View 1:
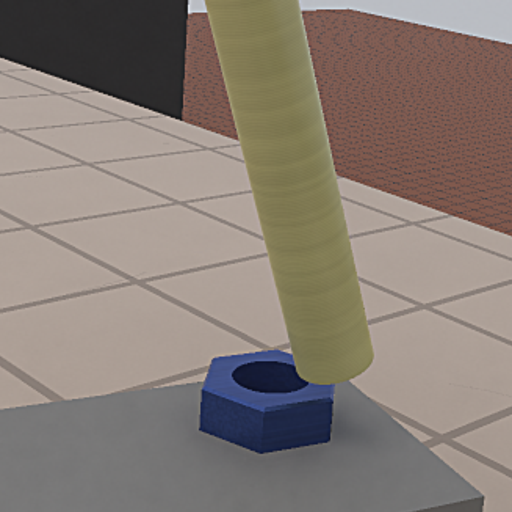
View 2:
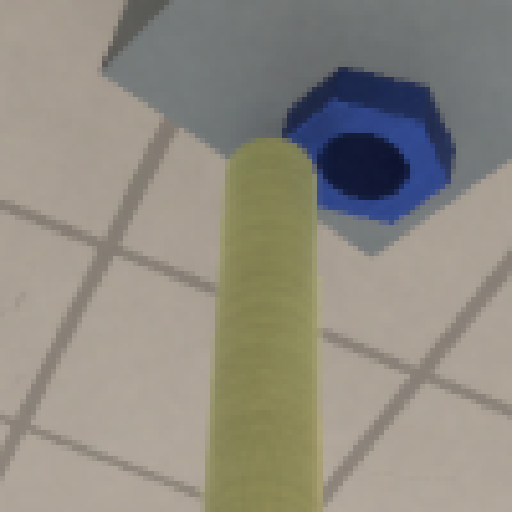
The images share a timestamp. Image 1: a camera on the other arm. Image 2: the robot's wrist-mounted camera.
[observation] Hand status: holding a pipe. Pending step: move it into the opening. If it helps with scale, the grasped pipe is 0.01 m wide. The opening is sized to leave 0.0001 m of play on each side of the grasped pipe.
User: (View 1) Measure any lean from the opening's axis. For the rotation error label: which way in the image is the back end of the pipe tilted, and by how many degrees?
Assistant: Left, 15.6°

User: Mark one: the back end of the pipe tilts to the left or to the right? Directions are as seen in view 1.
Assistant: left

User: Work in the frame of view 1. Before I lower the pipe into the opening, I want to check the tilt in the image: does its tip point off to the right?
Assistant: Yes

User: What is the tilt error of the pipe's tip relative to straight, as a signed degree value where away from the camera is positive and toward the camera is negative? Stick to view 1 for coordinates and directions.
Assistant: +11.3°

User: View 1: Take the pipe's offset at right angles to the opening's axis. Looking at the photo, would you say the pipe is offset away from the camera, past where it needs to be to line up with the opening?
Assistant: No

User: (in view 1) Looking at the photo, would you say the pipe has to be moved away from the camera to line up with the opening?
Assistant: Yes

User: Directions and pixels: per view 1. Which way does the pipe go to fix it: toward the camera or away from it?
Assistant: Away from the camera, 5.2 mm.

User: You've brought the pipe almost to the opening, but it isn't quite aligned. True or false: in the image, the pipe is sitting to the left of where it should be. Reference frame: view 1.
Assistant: False
